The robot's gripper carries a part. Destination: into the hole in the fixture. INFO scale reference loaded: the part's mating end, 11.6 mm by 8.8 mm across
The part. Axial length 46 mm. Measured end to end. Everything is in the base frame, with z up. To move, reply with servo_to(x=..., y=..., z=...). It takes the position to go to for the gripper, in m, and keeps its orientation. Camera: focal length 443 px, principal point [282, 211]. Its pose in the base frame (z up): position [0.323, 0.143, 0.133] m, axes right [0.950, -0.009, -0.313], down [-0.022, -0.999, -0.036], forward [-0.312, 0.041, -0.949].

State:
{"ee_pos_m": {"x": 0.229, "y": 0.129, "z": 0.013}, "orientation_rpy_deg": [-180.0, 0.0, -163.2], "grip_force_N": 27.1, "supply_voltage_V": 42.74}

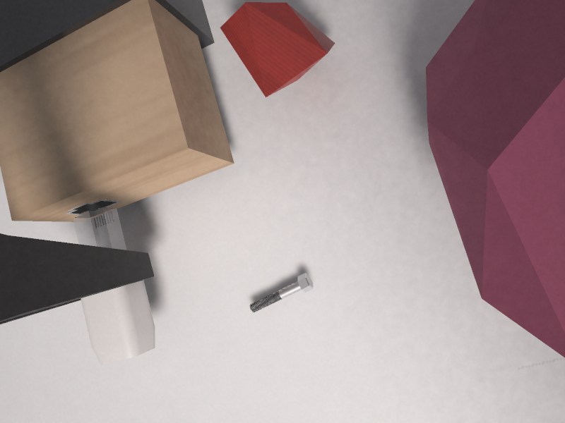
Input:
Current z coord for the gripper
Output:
0.013
